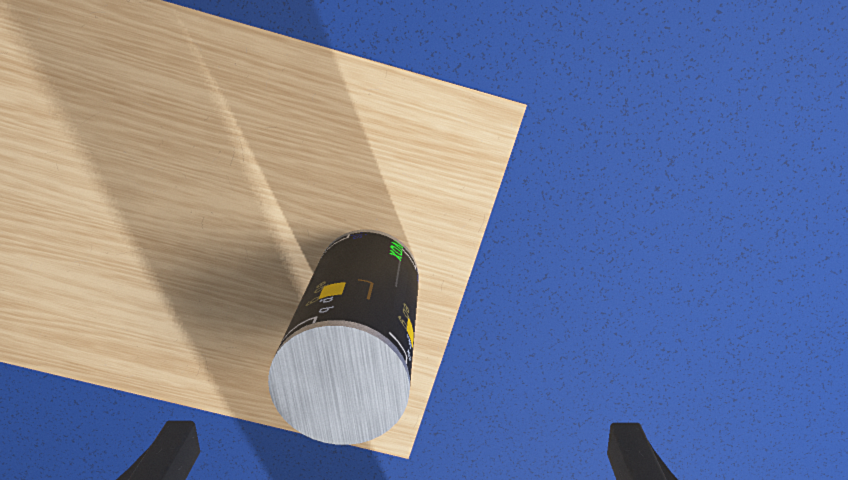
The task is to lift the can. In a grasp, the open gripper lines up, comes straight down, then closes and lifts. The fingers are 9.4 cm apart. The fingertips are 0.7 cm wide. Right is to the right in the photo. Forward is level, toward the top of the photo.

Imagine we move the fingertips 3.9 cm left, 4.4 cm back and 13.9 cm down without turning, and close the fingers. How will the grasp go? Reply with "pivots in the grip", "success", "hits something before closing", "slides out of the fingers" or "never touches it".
slides out of the fingers

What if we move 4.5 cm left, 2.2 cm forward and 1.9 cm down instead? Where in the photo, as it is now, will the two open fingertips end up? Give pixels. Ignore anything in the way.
(36, 312) and (413, 311)

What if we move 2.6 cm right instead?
(309, 438) and (722, 440)
